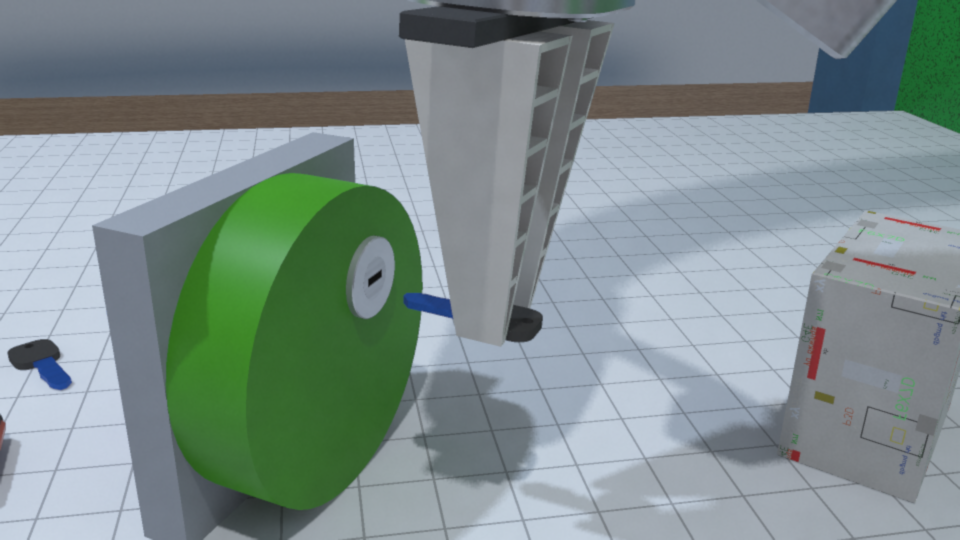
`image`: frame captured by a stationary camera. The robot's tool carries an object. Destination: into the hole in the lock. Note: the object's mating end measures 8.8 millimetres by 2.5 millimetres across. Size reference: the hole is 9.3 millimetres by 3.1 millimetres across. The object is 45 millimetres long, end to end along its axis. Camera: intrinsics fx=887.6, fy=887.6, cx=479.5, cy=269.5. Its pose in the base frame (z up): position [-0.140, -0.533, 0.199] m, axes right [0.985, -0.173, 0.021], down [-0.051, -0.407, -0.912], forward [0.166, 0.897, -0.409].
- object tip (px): [405, 297]
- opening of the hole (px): [374, 278]
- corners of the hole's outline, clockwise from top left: [367, 279], [381, 268], [381, 277], [367, 287]
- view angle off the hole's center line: 62°
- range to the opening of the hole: 30.0 cm
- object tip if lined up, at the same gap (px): [418, 287]
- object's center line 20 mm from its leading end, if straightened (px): [462, 310]
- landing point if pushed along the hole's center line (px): [360, 287]

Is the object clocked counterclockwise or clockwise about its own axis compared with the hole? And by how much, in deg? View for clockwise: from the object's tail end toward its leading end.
4° clockwise

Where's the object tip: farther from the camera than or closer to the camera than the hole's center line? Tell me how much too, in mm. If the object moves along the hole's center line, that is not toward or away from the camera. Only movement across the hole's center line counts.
8.3 mm closer

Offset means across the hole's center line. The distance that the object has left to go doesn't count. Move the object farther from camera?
Yes

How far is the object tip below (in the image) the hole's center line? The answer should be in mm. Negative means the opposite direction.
+4.1

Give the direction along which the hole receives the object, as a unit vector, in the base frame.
[-0.83, 0.55, 0.00]

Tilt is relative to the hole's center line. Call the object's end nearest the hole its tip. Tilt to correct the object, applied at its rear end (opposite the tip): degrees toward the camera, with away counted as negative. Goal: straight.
3°

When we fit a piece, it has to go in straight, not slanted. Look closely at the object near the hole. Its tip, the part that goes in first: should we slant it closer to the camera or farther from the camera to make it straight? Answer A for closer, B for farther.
B

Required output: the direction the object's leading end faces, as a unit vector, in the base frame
[-0.85, 0.52, 0.03]
